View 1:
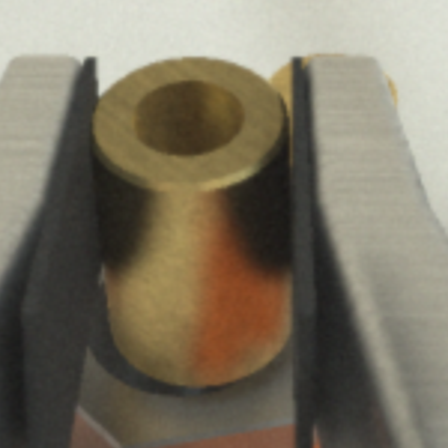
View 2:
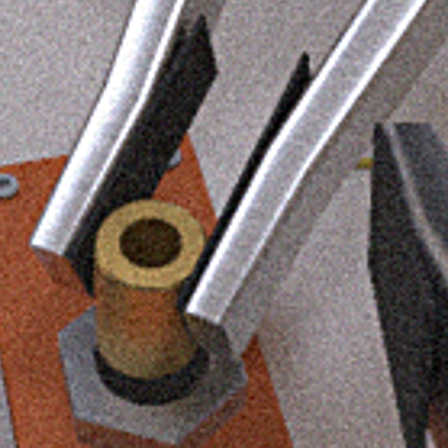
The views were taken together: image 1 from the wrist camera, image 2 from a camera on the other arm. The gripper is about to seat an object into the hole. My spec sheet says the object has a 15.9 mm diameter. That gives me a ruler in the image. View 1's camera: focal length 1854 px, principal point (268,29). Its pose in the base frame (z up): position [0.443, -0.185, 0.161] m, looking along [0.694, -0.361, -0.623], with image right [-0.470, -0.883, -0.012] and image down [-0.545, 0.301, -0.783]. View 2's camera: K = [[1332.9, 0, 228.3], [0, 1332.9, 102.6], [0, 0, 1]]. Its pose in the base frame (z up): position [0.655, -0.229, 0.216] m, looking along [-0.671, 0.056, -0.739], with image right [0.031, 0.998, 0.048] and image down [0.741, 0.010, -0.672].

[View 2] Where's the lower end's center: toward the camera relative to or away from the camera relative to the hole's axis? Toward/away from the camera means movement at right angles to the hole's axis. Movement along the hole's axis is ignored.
away
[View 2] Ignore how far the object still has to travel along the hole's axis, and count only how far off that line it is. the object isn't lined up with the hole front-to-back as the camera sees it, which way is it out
back, away from the camera
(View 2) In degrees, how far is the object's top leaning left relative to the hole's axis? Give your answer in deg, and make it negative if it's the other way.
-1
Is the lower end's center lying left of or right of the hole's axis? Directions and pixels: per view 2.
left
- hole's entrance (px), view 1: (184,319)
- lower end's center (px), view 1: (202,314)
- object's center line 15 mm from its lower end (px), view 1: (193,189)
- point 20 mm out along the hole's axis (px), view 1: (174,151)
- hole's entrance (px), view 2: (151,355)
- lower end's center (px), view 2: (147,332)
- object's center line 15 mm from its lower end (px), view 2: (149,275)
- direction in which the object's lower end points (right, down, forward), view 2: [-0.06, 0.67, 0.74]
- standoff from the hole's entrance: 3 mm
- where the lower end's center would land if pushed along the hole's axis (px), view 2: (147,341)
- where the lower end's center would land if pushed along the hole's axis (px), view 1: (203,334)
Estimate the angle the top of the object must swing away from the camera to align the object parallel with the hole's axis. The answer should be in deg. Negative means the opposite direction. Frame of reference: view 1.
1
